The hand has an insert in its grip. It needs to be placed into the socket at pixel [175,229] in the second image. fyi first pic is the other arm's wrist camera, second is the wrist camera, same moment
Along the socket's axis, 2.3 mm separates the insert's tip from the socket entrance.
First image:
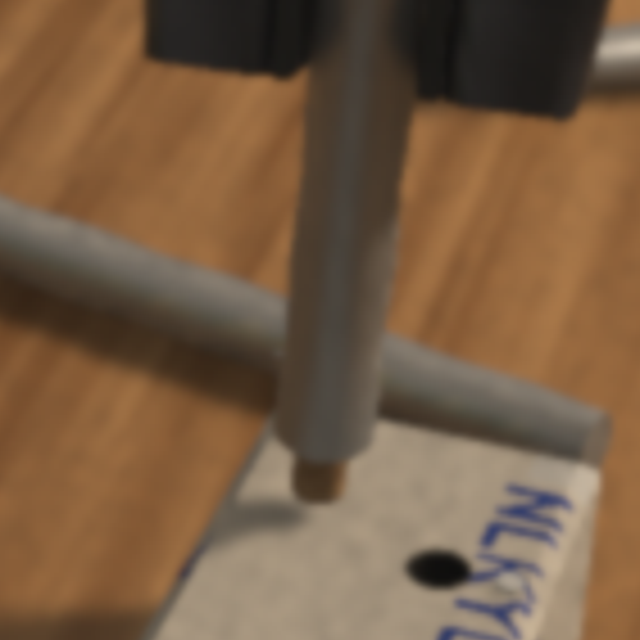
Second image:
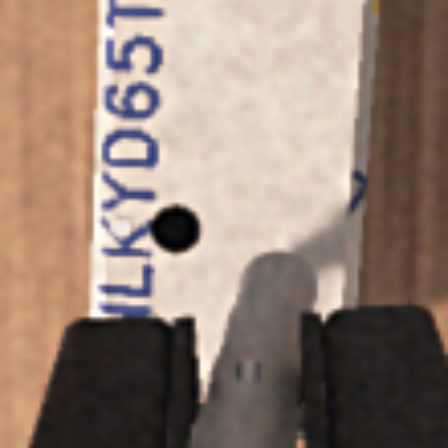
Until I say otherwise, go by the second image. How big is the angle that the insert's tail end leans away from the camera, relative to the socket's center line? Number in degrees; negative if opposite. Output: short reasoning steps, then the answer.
If it were straight, the insert would be seen about 18° from end-on
It's seen about 13° from end-on
Its tail end leans 18 - 13 = 5° towards the camera, so its tip points away from the camera
Final answer: -5
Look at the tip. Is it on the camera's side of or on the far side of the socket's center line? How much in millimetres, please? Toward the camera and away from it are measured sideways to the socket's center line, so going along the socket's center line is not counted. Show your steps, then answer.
The second image: tip at (281, 275), socket at (175, 229)
The first image: tip at (317, 487), socket at (438, 569)
Let g be the gap along the axis, d the offset away from the second image's camera, and s the offset to the right in the second image
s ≈ 10.4 mm
In the second image it looks 2.8 mm out along the axis: 0.28 g + 0.95 d - 0.1 s = 2.8
In the first image it looks 5.2 mm out along the axis: 0.79 g + 0.6 d + 0.14 s = 5.2
Solving: g = 2.2 mm, d = 3.4 mm
Final answer: 3.4 mm to the far side
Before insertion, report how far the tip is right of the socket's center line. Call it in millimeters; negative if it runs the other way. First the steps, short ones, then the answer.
Tip at (281, 275), socket at (175, 229)
Gap along the axis ≈ 2.3 mm
Pushed straight in, it lands at (281, 268)
Its miss has a component of 107.3 px right
Scale that way ≈ 10.35 px/mm
Offset = 107.3 / 10.35 = 10.4 mm
Final answer: +10.4
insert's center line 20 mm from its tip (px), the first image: (341, 275)
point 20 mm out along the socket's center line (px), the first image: (459, 341)
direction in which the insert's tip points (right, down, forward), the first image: [-0.11, 0.77, 0.63]
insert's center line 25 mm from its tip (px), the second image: (266, 343)
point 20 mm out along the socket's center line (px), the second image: (165, 294)
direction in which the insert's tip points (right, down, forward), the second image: [0.11, -0.21, 0.97]
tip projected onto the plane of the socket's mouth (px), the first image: (316, 512)
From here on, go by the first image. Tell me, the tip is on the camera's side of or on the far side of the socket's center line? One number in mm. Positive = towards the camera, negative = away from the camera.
-5.8
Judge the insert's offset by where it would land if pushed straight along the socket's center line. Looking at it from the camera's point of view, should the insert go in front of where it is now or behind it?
front
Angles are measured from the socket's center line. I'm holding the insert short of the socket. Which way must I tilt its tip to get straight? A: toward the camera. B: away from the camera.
A
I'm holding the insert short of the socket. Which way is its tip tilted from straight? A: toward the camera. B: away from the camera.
B
